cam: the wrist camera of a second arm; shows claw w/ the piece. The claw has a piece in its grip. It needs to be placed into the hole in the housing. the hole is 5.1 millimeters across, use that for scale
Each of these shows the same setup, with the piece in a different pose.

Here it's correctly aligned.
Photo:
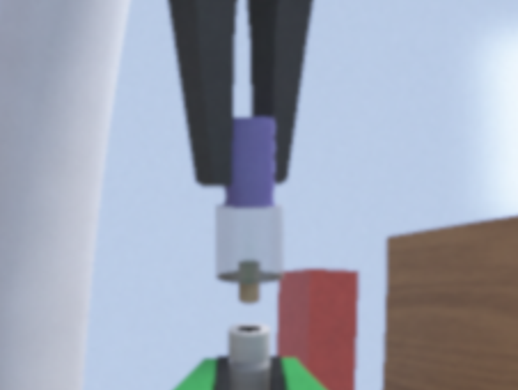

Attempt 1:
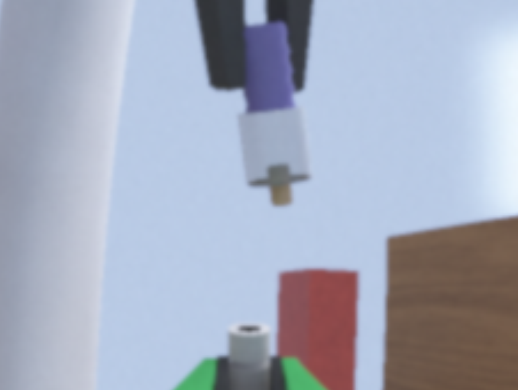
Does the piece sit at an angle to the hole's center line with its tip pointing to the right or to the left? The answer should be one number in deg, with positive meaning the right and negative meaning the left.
7
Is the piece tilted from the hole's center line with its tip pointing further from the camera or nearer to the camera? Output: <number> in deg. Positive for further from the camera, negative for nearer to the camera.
5
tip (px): (282, 204)
